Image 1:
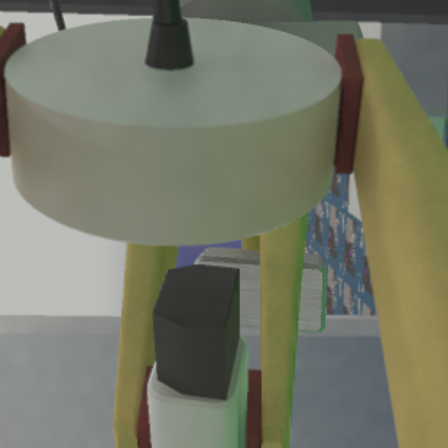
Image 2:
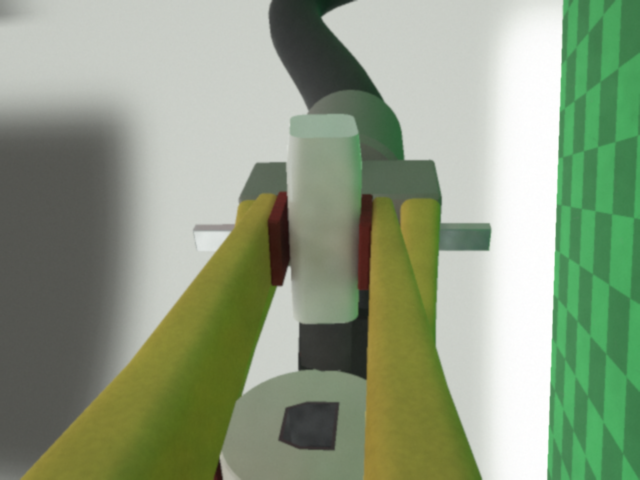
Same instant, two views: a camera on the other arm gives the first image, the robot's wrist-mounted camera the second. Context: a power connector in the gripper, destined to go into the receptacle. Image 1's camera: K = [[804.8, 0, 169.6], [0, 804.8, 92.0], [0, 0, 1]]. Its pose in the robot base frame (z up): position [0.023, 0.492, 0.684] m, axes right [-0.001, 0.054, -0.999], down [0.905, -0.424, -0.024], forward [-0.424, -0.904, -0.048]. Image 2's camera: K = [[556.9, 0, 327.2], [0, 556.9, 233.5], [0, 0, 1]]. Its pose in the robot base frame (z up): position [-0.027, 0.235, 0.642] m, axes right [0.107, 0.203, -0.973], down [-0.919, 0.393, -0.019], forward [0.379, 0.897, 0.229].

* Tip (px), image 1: (196, 292)
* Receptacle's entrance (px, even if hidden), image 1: (168, 164)
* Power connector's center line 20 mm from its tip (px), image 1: (199, 388)
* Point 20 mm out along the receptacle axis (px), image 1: (167, 279)
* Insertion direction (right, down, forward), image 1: [0.01, -0.93, -0.36]
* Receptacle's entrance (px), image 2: (309, 424)
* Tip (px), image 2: (324, 351)
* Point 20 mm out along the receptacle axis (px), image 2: (305, 358)
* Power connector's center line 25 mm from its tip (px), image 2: (324, 262)
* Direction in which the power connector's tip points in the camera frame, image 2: [0.00, 0.88, 0.47]
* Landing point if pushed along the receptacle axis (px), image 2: (328, 418)
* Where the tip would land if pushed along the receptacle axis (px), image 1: (198, 172)
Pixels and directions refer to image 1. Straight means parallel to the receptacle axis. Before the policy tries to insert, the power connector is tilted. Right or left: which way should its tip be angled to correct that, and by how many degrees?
Right, 2.8 degrees
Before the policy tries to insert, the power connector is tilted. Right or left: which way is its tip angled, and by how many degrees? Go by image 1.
Left, 2.8 degrees
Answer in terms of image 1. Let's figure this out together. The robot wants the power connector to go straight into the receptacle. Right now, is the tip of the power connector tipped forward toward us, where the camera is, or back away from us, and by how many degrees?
Forward toward us, 4.8 degrees.
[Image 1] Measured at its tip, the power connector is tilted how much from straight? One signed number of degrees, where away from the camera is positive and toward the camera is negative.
-4.8°
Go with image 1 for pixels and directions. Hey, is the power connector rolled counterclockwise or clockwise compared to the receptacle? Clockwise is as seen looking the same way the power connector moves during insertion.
Counterclockwise
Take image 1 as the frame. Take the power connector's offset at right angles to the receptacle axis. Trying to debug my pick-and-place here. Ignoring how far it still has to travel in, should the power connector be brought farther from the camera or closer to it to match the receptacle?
Farther
